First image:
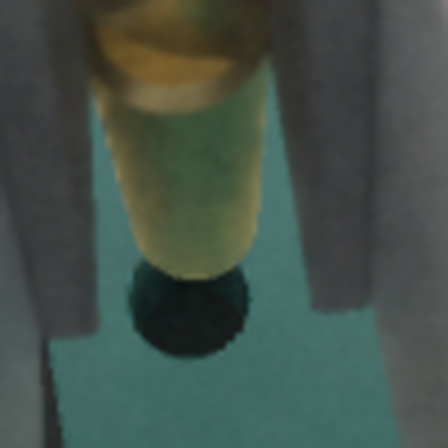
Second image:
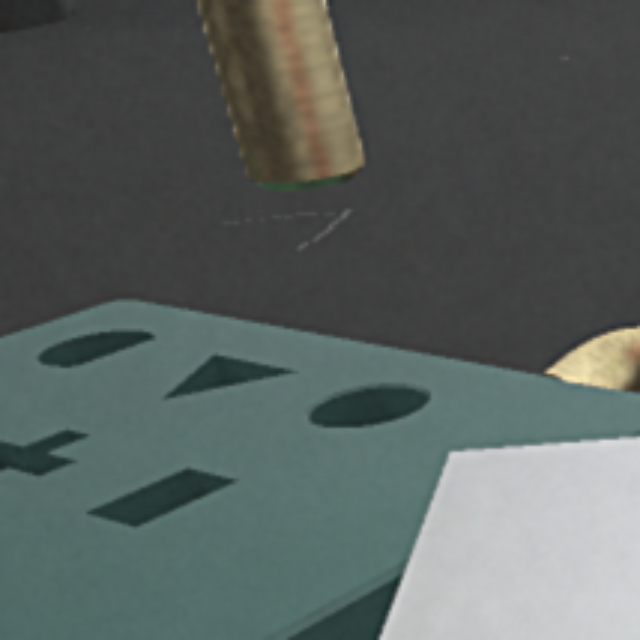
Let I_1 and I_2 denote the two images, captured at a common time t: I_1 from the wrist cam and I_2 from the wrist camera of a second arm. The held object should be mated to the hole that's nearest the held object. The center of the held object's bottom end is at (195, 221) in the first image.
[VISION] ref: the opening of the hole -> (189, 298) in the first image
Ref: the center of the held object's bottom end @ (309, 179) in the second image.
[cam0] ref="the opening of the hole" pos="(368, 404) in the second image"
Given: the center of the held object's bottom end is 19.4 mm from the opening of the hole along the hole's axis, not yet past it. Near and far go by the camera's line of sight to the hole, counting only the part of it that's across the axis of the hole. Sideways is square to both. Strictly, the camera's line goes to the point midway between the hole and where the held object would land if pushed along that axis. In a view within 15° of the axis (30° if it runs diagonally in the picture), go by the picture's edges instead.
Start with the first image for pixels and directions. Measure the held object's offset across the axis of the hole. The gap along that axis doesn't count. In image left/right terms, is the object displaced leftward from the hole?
No

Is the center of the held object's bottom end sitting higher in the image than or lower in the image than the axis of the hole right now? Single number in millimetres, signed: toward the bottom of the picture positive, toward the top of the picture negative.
-2.1
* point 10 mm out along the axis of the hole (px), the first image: (185, 275)
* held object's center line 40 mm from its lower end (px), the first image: (174, 16)
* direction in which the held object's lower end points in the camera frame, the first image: [-0.02, 0.46, 0.89]
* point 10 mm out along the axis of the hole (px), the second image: (337, 290)
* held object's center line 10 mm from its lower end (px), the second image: (272, 42)
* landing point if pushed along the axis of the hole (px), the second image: (372, 413)
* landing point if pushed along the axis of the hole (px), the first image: (200, 273)
